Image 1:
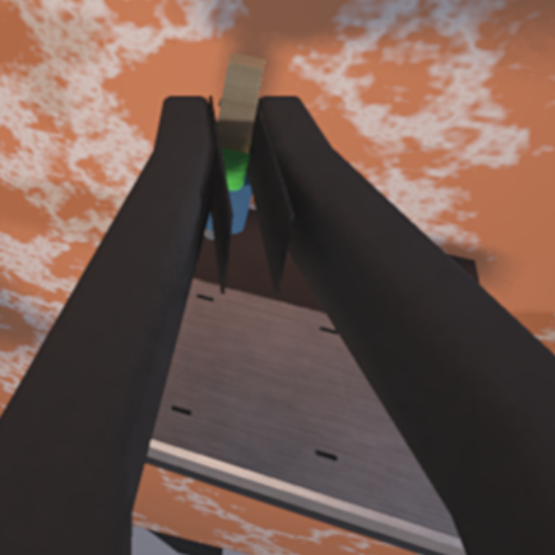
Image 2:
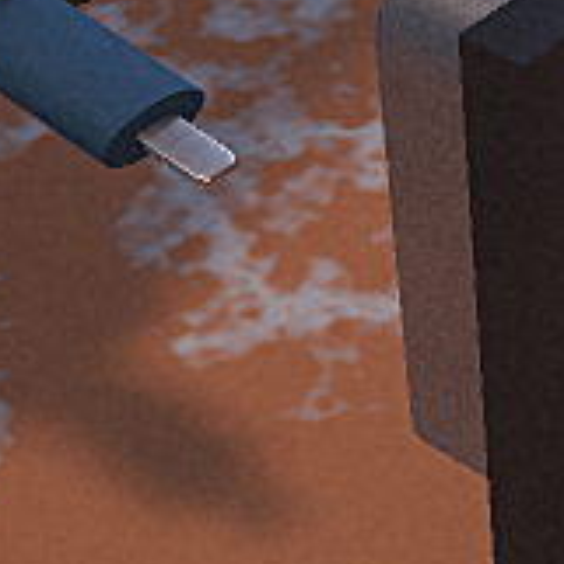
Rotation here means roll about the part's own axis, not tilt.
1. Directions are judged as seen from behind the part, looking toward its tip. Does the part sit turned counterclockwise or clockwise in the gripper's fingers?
Clockwise
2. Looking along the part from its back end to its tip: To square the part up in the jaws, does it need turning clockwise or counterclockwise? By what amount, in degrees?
16° counterclockwise
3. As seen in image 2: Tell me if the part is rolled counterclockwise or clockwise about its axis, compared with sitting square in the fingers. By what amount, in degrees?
16° counterclockwise
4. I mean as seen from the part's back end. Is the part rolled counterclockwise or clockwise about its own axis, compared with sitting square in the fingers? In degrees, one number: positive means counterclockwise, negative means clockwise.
-16
